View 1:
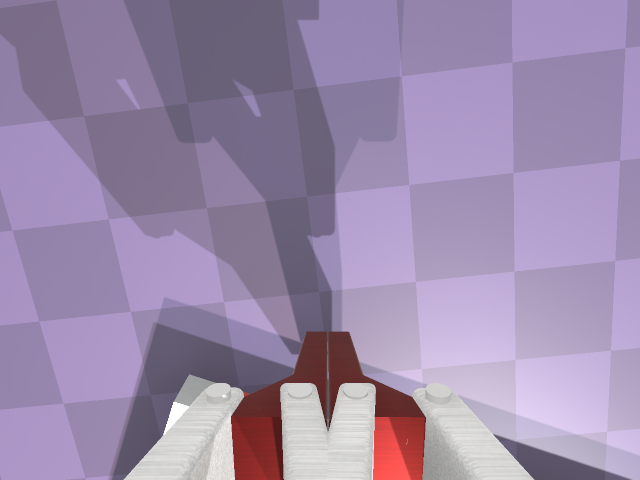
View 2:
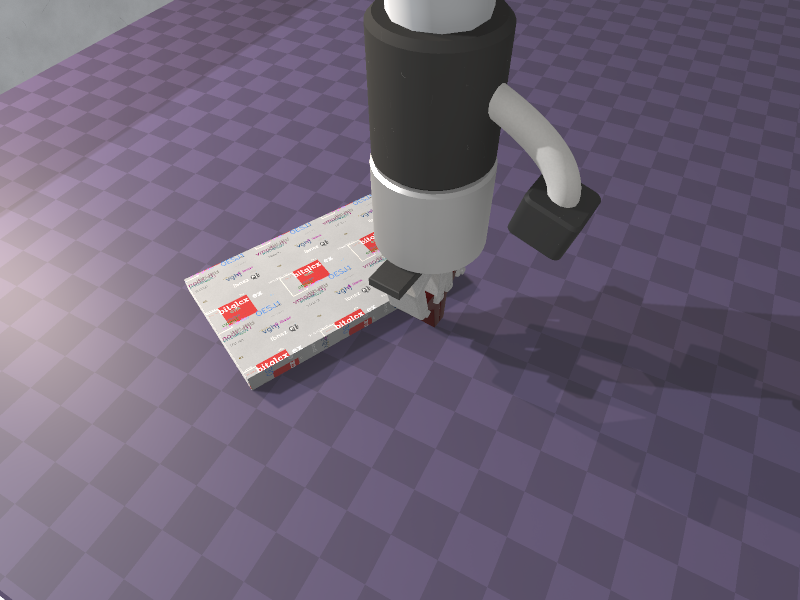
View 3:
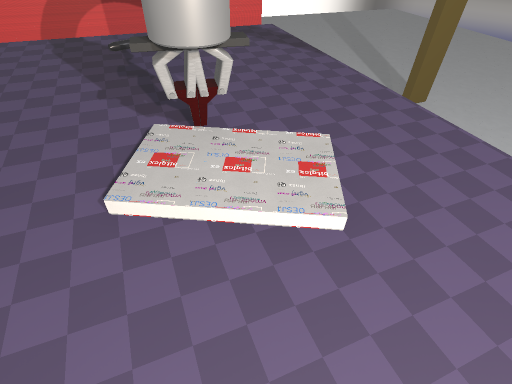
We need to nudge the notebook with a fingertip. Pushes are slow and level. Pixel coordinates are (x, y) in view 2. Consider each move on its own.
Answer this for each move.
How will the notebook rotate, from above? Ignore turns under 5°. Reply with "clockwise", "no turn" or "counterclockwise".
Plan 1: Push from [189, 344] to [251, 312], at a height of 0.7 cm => no turn
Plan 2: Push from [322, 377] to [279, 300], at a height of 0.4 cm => clockwise
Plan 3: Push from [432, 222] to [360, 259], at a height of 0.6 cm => no turn
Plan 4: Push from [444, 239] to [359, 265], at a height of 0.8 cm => no turn
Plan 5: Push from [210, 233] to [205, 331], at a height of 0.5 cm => counterclockwise
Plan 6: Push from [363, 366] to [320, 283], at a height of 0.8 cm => no turn
